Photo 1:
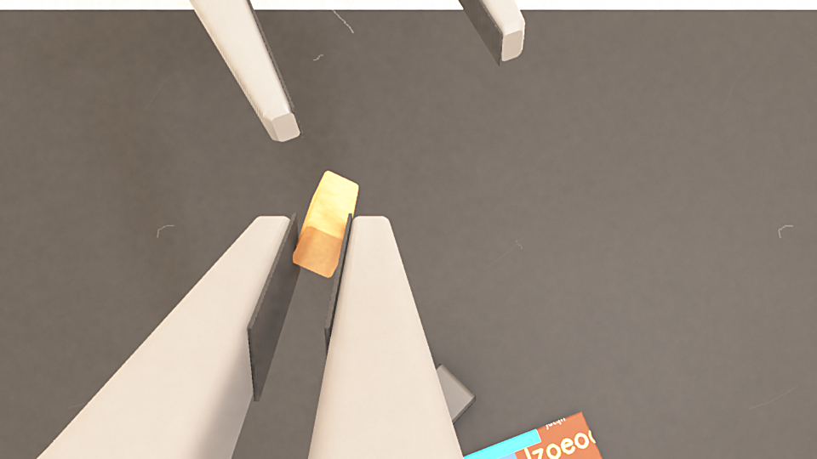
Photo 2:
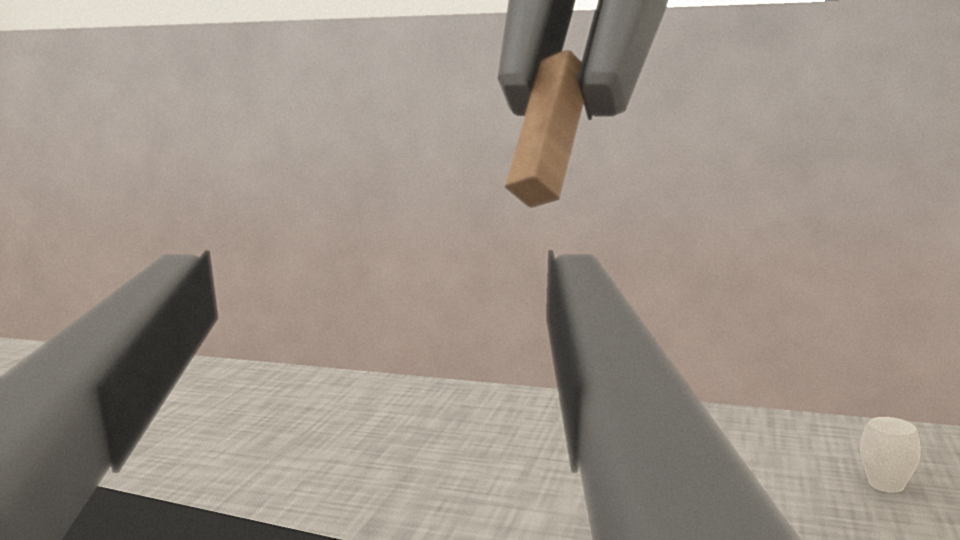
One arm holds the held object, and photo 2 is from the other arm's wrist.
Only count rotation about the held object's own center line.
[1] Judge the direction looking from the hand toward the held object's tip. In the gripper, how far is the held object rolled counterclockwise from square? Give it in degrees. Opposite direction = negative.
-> -26.7

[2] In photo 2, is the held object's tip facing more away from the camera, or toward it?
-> Toward

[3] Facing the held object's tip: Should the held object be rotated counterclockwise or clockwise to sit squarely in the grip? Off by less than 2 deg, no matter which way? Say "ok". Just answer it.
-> Clockwise

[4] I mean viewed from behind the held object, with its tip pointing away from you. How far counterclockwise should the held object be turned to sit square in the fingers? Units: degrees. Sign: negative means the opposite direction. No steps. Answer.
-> 26.7
